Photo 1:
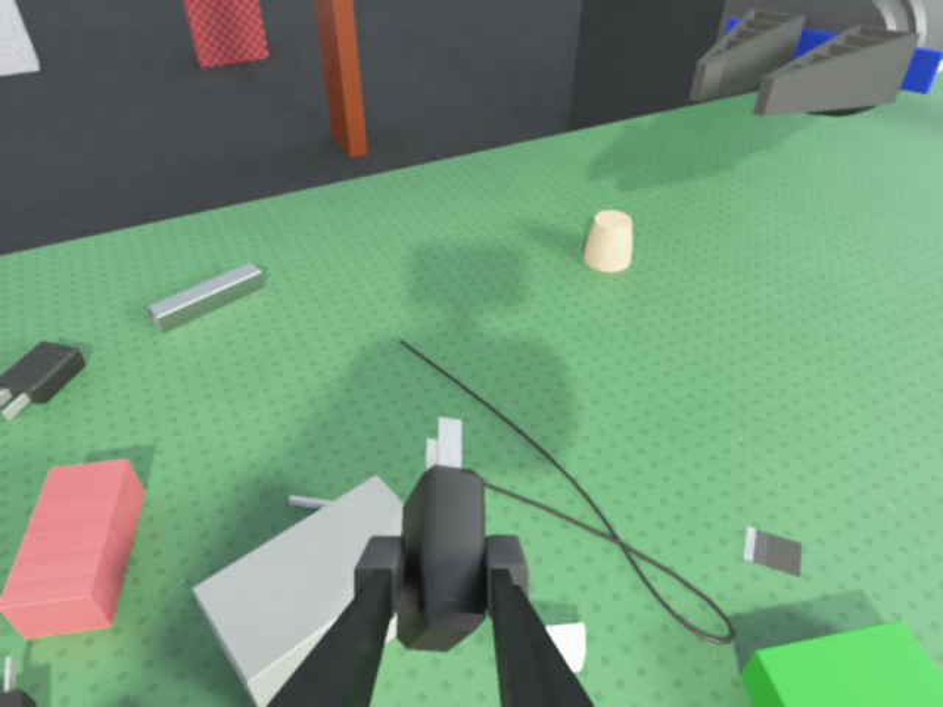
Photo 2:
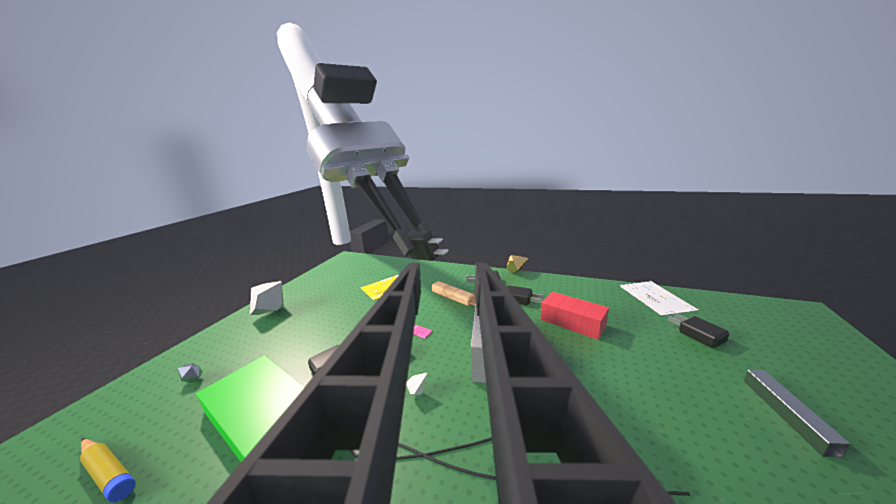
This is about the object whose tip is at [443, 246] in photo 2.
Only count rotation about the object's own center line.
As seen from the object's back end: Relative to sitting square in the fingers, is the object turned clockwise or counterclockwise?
Clockwise
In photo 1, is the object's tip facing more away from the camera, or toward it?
Away
